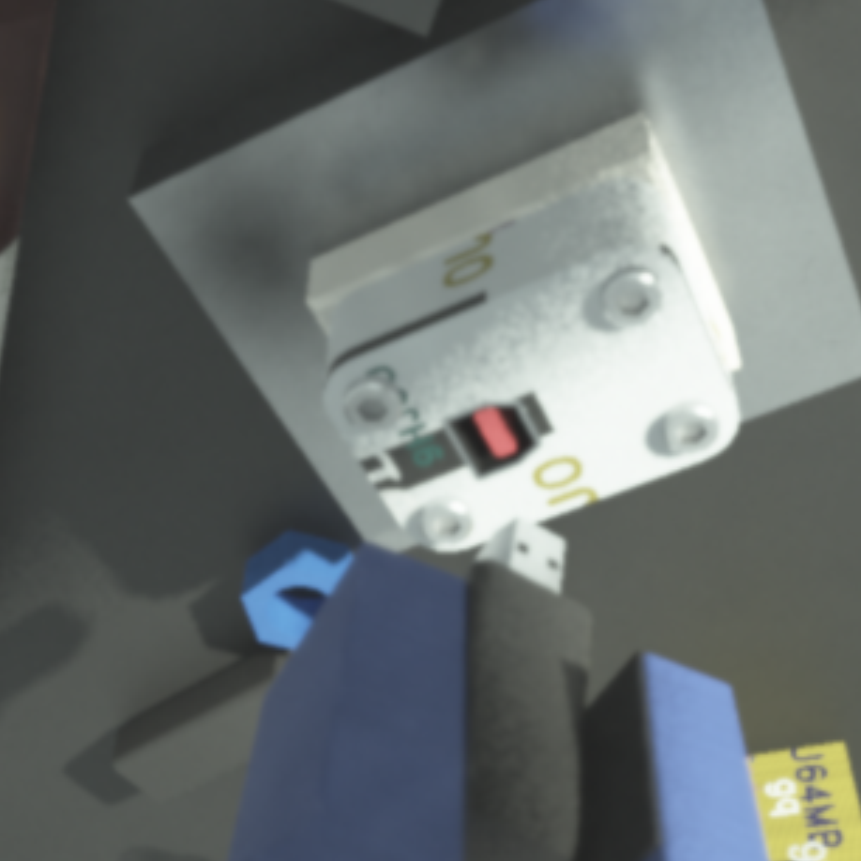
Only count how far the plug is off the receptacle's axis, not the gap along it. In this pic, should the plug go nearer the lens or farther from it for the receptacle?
Nearer

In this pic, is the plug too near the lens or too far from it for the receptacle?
Too far

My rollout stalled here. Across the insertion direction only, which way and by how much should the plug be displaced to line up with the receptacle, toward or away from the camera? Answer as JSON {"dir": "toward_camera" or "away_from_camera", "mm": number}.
{"dir": "toward_camera", "mm": 1.9}

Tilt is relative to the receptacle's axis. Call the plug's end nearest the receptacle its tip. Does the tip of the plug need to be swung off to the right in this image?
No.

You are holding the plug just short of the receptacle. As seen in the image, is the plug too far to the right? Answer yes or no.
Yes

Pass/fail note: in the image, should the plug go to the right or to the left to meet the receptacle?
To the left

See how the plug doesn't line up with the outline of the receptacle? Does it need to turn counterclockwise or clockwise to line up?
clockwise

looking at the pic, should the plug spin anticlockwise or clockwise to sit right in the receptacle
clockwise

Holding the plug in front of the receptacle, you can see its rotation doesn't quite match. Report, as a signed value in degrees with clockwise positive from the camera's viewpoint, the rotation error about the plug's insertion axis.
-36 degrees

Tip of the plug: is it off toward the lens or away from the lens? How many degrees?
Away from the lens, 9°

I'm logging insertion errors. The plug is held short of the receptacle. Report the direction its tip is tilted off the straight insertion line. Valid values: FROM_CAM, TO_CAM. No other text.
FROM_CAM
